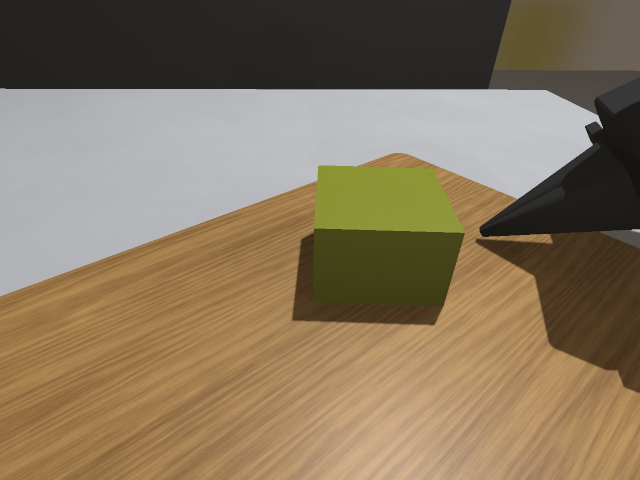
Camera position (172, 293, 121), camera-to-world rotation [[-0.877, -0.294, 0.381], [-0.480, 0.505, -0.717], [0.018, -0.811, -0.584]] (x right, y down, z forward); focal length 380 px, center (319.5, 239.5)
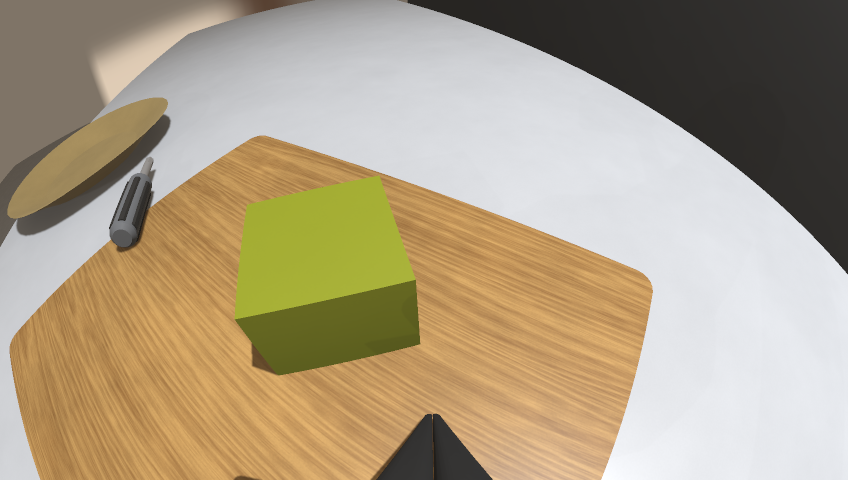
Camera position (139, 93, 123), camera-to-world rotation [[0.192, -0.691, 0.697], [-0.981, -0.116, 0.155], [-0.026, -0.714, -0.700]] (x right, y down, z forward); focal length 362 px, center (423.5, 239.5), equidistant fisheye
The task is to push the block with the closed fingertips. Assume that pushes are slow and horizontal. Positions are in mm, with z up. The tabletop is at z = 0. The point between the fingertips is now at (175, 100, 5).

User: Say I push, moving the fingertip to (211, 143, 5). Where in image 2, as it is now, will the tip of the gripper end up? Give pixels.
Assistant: (342, 311)

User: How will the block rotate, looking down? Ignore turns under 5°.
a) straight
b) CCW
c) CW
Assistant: a
